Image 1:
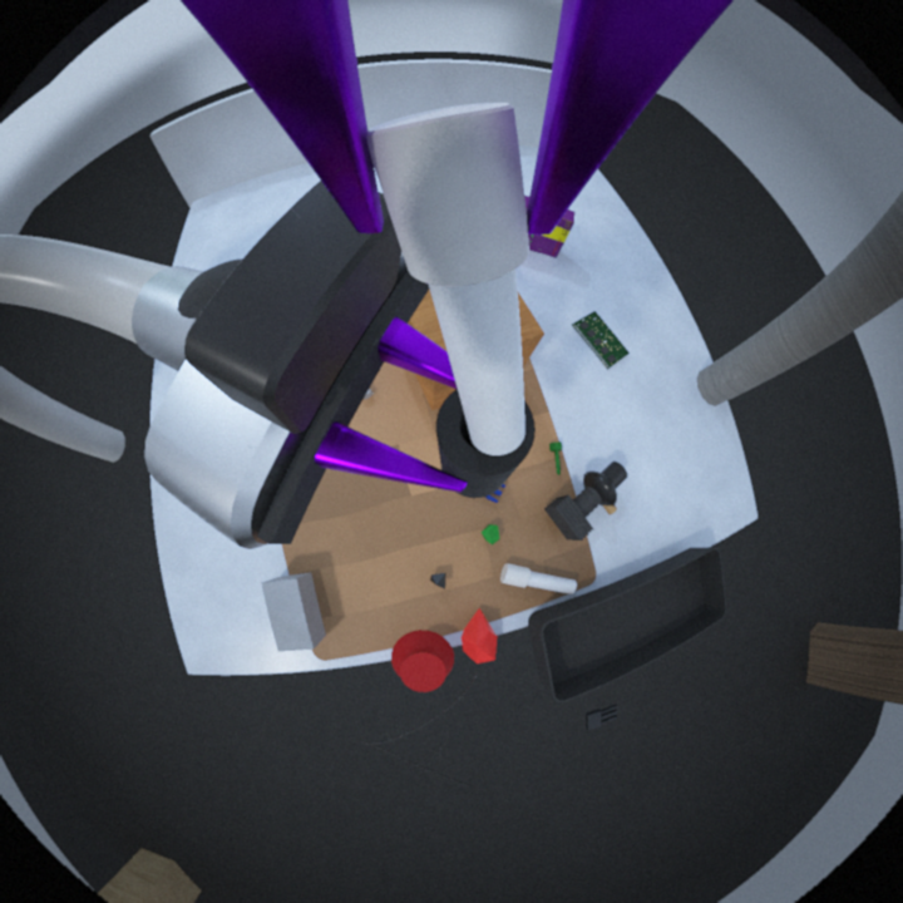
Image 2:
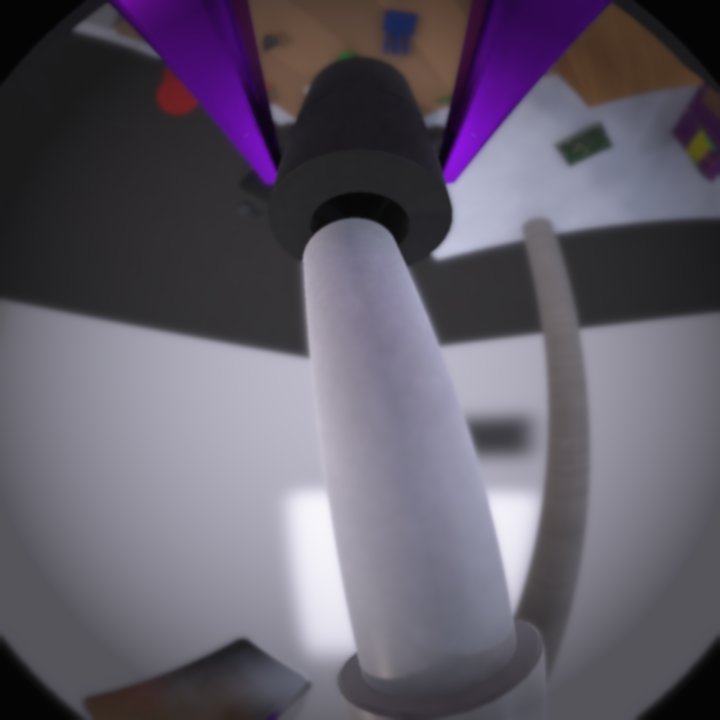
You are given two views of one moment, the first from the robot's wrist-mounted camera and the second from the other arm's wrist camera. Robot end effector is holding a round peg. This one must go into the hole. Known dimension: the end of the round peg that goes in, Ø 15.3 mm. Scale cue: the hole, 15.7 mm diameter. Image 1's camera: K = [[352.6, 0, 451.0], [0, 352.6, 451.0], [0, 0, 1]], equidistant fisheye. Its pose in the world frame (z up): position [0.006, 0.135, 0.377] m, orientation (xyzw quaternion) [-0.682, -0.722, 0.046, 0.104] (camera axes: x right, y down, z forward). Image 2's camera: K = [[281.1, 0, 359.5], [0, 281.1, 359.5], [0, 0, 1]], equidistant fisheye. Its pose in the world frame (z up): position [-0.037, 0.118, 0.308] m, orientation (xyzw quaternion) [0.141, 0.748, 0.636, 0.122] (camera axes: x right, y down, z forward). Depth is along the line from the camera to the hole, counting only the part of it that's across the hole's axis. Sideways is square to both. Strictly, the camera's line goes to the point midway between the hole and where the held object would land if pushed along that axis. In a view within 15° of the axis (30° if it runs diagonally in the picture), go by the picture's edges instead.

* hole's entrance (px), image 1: (486, 425)
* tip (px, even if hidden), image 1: (498, 434)
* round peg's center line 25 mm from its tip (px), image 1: (488, 373)
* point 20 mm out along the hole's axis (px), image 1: (494, 398)
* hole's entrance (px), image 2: (360, 228)
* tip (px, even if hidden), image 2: (349, 254)
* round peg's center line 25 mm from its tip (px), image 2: (382, 391)
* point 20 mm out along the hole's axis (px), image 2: (360, 349)
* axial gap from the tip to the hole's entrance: 2 mm
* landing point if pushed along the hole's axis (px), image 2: (349, 243)
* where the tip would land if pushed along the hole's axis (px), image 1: (497, 436)
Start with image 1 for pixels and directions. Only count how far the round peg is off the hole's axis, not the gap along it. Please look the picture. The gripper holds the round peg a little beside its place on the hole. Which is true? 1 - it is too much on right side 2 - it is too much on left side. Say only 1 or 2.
1
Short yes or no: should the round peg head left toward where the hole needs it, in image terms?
Yes
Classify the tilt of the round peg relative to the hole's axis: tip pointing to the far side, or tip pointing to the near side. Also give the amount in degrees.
11 degrees to the near side
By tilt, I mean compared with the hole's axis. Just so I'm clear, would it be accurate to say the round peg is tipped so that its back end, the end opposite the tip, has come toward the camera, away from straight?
No
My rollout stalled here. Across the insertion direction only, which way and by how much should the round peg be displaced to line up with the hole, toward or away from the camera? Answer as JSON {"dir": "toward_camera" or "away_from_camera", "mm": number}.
{"dir": "away_from_camera", "mm": 2}
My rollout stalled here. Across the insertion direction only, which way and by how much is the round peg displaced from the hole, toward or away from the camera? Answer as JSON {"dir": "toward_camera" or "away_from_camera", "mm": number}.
{"dir": "toward_camera", "mm": 2}
